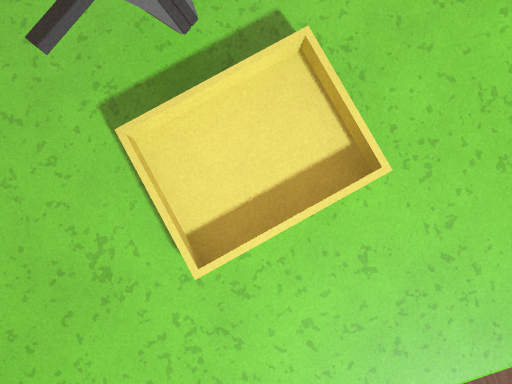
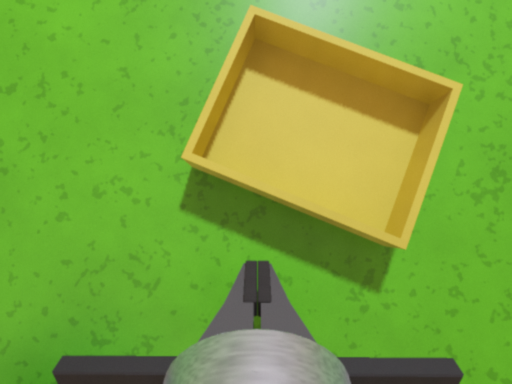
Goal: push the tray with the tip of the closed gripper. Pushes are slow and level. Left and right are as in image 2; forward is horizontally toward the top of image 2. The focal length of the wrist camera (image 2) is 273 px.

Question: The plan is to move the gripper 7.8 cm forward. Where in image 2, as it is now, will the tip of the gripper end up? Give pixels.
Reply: (256, 118)

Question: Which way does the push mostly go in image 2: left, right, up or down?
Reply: up

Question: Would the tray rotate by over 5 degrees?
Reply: Yes.
